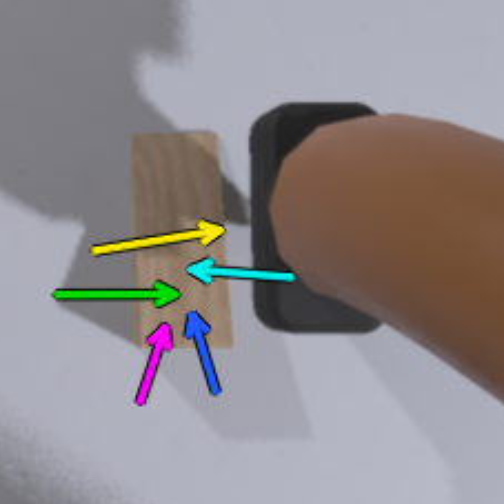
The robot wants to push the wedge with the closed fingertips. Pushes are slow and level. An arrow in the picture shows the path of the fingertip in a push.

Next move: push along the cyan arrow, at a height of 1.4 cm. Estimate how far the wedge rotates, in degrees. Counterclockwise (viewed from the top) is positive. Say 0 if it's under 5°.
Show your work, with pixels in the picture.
The push goes from [291, 277] to [191, 269].
In the picture, it goes mostly left.
The center of mass is at [179, 267].
The push's line passes through the center of mass.
Pushing left, through the center of mass, slides it with almost no turn.
Answer: 0
